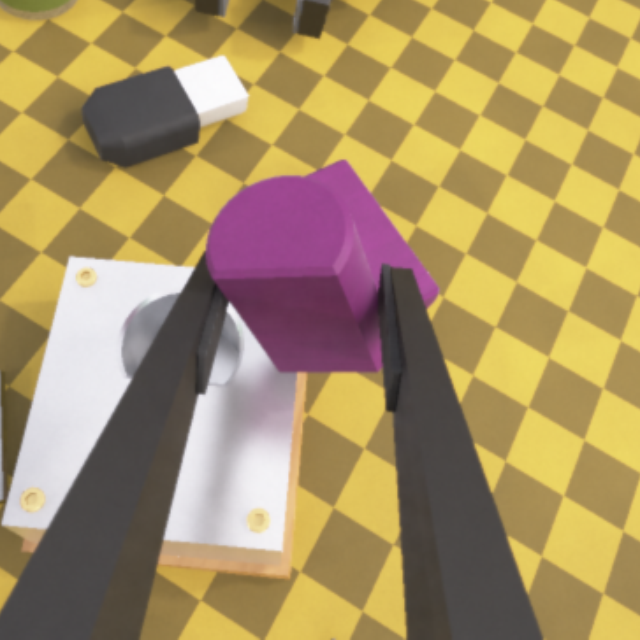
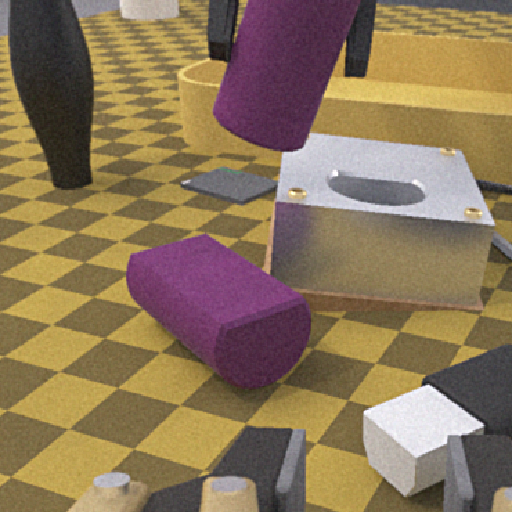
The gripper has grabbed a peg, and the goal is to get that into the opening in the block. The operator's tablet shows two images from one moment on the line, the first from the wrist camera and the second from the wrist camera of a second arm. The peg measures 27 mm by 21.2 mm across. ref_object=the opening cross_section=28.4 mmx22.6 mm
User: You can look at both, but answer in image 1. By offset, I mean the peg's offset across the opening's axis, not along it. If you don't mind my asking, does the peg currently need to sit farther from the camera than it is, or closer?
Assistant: farther
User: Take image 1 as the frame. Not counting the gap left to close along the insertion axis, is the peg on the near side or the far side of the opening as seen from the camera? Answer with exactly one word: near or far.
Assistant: near
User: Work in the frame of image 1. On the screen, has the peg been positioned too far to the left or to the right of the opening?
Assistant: It has been positioned too far to the right.
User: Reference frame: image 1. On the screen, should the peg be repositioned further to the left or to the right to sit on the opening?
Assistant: It should be repositioned further to the left.
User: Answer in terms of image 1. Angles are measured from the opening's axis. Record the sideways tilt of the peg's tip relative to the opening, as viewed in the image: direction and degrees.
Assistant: Right, 15°
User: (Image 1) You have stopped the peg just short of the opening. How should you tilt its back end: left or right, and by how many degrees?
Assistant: Right, 15°
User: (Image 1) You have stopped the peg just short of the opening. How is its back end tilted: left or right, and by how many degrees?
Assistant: Left, 15°
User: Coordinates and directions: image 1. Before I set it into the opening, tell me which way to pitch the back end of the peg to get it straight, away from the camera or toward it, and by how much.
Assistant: Toward the camera by 3°
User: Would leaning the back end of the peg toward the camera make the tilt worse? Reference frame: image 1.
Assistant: No
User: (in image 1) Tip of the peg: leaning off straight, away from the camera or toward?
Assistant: Toward
